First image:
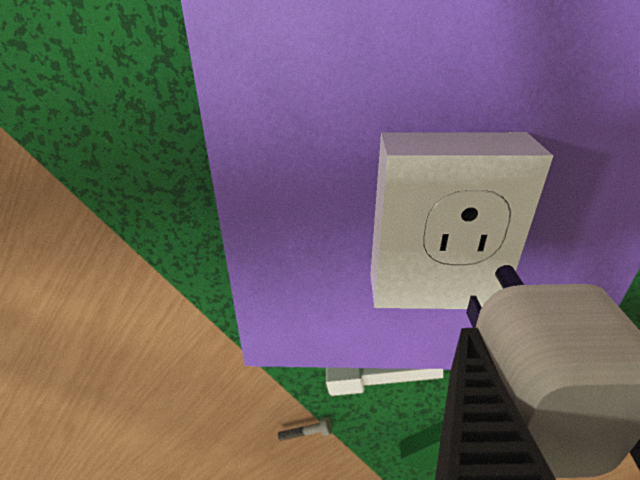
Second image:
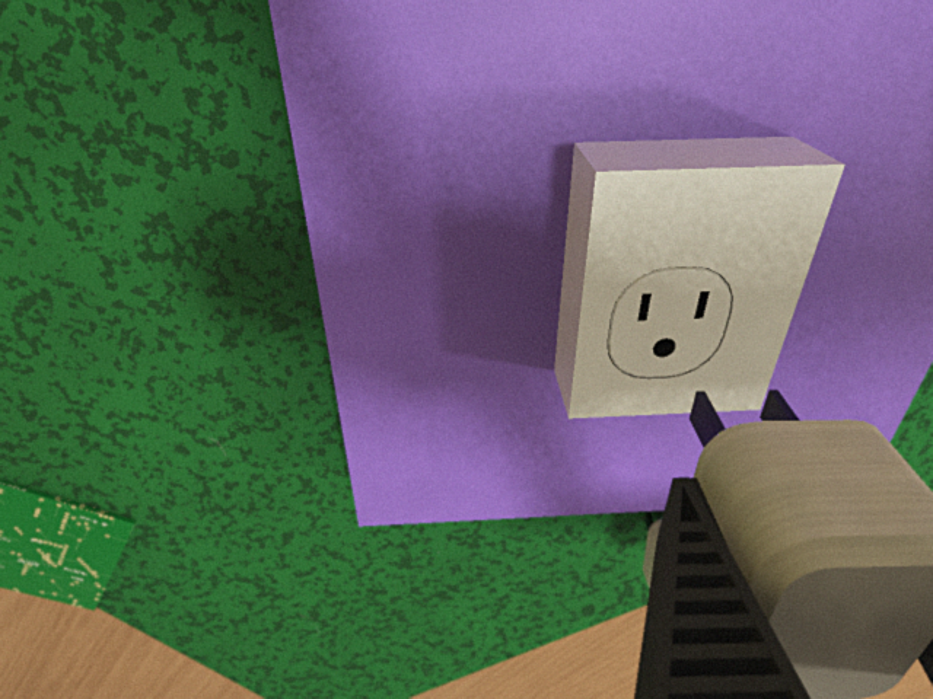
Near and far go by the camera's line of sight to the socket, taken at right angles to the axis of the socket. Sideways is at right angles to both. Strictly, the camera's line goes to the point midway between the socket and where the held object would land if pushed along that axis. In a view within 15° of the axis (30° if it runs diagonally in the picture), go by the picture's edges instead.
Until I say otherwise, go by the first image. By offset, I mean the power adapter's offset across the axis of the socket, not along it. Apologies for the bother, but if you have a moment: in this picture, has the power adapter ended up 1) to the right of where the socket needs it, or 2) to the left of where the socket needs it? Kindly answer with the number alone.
1
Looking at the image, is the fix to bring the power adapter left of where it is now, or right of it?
The fix is to bring it left.
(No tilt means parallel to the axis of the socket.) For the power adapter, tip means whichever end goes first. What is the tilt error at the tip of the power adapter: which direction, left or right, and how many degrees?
Left, 2°
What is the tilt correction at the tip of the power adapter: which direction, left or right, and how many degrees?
Right, 2°
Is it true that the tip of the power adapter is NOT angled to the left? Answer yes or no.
no
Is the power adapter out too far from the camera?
No
